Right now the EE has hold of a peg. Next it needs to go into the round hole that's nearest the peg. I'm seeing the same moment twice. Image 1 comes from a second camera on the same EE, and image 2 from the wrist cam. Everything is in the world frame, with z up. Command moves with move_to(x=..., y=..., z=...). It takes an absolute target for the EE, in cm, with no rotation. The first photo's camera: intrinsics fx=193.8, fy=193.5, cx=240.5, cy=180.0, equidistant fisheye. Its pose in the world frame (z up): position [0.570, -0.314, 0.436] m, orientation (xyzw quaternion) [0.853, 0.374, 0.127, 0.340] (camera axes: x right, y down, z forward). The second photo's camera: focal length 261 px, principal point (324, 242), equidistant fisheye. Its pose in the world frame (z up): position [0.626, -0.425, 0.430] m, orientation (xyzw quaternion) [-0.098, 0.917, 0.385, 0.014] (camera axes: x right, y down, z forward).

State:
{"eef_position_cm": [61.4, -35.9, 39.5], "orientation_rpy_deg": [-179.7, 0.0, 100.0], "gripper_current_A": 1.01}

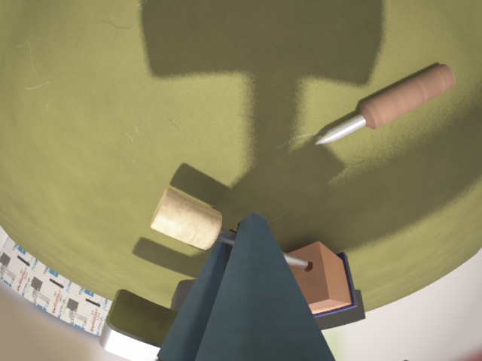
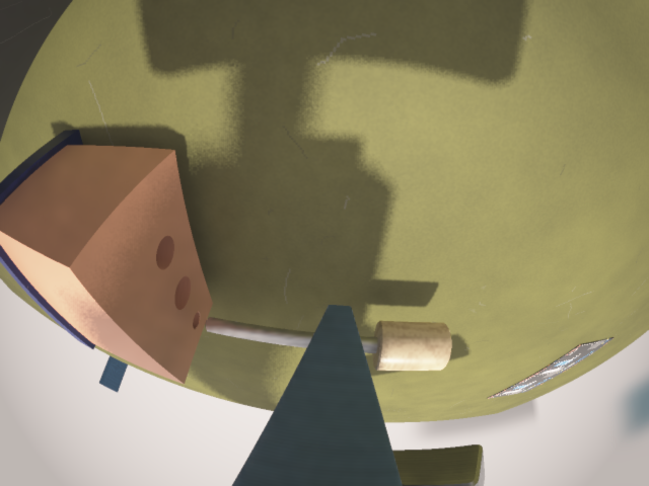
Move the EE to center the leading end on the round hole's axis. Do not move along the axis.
move_to(x=61.4, y=-35.9, z=39.5)

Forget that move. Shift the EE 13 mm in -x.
move_to(x=60.1, y=-35.9, z=39.5)
